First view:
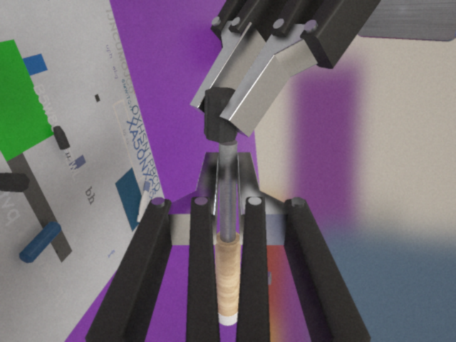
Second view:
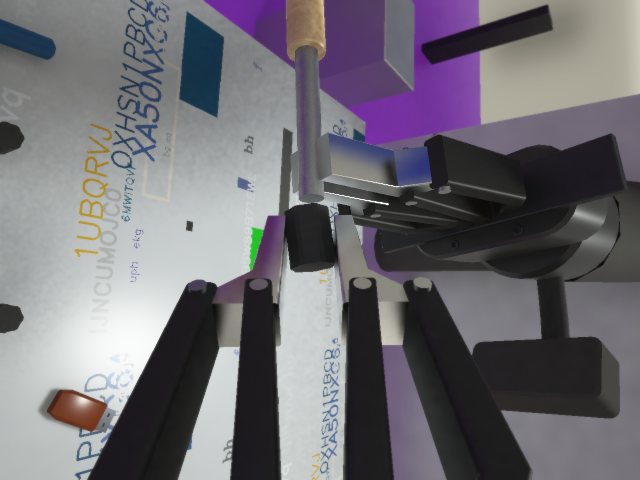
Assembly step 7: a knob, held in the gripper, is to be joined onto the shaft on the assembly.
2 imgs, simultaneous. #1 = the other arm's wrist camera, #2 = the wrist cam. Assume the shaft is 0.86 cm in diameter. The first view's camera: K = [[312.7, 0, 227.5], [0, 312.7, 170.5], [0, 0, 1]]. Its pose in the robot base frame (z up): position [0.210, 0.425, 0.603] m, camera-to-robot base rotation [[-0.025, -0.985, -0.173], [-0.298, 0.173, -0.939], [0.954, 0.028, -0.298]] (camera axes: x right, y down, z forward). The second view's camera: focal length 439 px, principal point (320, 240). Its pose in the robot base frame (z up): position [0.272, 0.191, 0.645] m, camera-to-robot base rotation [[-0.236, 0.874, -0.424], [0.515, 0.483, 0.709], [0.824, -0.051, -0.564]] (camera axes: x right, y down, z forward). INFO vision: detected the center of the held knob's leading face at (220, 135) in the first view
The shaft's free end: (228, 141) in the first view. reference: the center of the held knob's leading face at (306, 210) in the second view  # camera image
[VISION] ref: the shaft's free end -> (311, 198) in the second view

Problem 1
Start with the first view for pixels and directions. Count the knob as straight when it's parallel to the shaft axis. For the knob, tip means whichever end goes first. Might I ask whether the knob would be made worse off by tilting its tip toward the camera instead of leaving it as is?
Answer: No

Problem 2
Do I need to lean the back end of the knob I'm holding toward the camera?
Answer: No.
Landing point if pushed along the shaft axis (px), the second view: (305, 201)
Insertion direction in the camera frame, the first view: [0.00, 0.87, 0.49]
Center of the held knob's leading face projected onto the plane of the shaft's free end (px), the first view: (220, 142)
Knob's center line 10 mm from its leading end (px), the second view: (309, 238)

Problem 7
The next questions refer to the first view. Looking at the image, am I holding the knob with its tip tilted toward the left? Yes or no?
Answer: Yes

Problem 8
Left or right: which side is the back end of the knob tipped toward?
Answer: Right
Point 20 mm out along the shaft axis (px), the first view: (228, 98)
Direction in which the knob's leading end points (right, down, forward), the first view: [-0.07, 0.83, 0.55]
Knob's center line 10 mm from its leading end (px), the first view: (221, 114)
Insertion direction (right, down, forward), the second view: [-0.04, -0.97, 0.25]
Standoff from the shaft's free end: 3 mm
